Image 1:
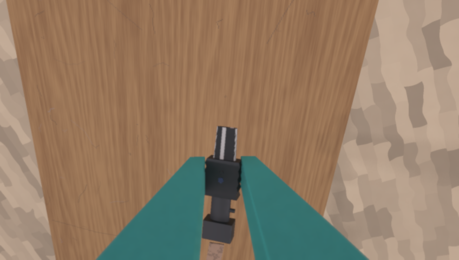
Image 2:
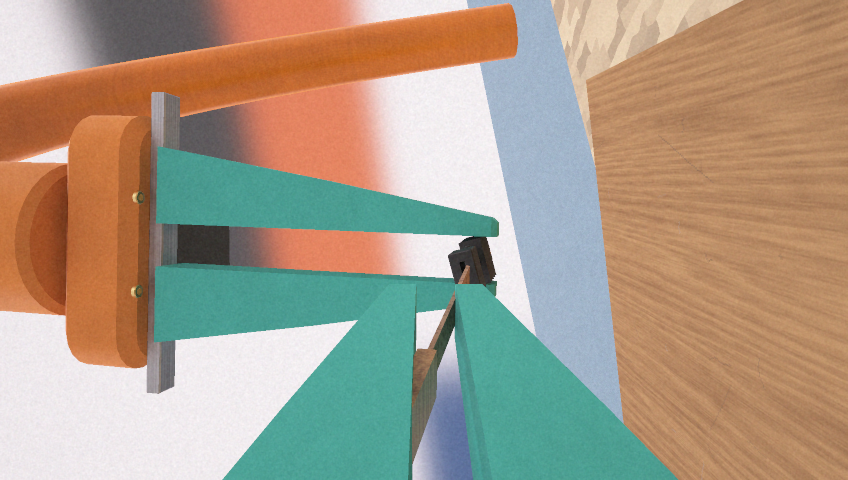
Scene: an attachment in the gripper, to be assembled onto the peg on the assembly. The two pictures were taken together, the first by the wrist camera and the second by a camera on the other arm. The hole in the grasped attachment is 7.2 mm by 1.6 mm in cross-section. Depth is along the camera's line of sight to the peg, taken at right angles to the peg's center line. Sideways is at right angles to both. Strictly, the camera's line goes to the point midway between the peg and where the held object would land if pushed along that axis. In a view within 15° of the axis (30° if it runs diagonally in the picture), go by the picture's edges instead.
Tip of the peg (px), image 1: [216, 243]
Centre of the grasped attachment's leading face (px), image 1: [218, 237]
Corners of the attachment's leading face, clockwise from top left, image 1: [206, 230], [234, 236], [230, 244], [201, 238]
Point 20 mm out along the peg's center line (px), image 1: [224, 202]
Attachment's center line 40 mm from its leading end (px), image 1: [225, 150]
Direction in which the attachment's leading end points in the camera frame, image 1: [-0.08, 0.98, 0.16]
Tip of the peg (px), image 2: [467, 276]
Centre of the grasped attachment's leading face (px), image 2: [464, 273]
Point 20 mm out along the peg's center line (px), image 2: [475, 259]
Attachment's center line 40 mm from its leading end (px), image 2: [482, 254]
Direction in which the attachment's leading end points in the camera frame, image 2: [-0.23, 0.11, -0.97]
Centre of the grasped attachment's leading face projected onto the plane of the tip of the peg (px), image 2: [463, 277]
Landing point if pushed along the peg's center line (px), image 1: [216, 244]
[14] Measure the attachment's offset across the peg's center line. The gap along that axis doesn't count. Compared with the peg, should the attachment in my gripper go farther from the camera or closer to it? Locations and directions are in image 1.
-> It should go farther from the camera.
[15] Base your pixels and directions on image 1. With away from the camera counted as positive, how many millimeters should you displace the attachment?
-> 1 mm
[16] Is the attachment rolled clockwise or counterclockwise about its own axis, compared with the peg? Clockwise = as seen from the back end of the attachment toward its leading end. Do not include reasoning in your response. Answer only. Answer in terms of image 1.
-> Clockwise
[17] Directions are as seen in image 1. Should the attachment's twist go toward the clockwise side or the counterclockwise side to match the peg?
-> counterclockwise
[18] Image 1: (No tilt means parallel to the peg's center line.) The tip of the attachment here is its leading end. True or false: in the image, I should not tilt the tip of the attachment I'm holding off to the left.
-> False
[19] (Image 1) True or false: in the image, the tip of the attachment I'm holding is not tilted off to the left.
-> True
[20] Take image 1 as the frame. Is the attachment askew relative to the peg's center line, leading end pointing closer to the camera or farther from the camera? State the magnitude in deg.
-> Closer, 2°
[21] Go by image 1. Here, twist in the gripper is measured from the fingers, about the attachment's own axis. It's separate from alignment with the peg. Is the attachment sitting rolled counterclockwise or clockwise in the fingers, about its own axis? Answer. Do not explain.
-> Clockwise
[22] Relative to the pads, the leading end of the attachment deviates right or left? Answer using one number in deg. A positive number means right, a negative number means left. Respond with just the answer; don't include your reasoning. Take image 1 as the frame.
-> -5
